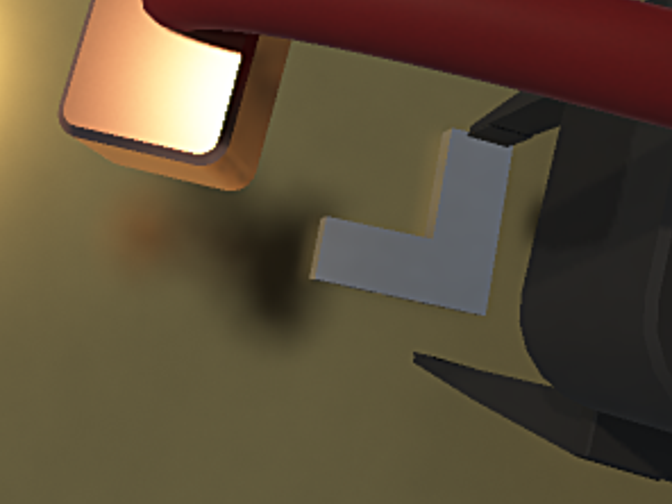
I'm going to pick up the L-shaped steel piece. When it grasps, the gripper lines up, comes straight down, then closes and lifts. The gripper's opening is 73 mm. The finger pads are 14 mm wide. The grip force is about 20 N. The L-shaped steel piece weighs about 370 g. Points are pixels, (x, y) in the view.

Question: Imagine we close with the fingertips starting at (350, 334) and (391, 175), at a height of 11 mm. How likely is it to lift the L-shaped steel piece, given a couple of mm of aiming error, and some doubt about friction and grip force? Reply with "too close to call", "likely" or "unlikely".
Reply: too close to call
